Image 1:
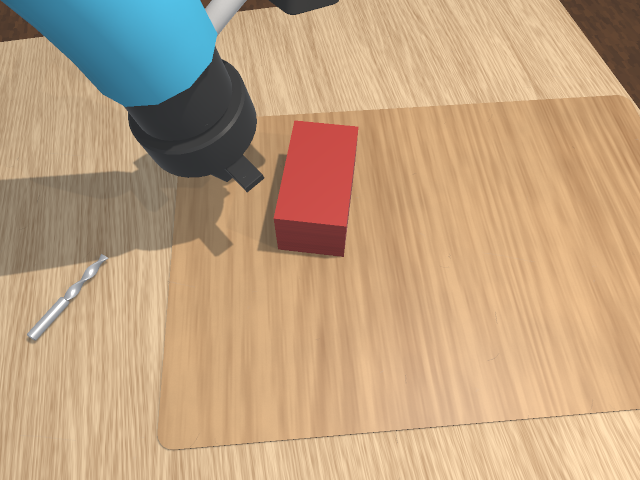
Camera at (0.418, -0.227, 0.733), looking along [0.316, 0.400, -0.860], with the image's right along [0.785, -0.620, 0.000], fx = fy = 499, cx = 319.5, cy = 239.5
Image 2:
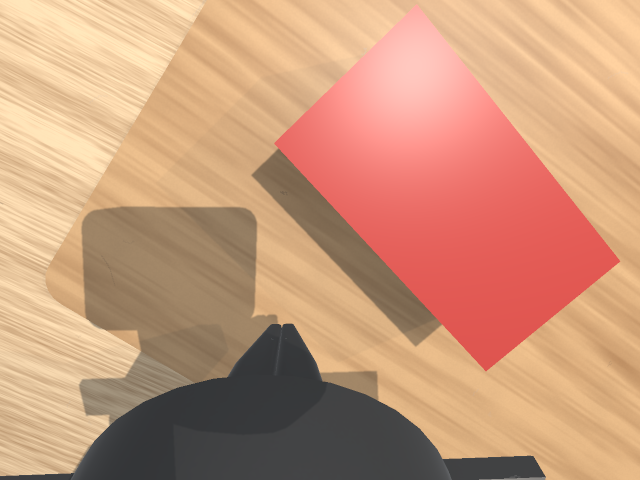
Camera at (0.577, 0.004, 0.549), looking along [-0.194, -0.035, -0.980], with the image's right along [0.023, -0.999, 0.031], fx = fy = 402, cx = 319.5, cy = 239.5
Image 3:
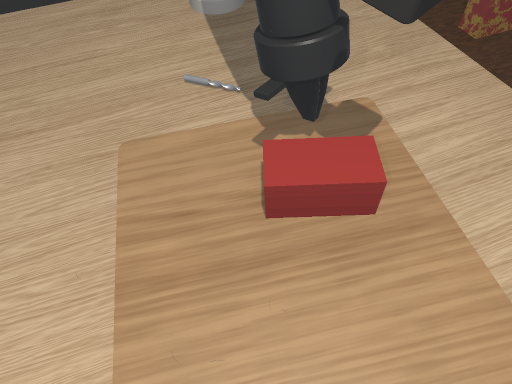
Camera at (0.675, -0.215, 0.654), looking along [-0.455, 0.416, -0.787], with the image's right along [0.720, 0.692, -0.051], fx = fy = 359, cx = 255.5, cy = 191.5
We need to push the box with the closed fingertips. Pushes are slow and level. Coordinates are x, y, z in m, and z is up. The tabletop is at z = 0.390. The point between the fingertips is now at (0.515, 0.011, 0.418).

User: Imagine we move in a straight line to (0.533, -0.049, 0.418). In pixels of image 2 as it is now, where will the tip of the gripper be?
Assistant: (458, 292)

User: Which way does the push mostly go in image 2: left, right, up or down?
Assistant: right

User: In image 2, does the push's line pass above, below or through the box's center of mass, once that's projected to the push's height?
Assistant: Below it

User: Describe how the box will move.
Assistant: It slides, and turns counterclockwise by about 20° (seen from above).
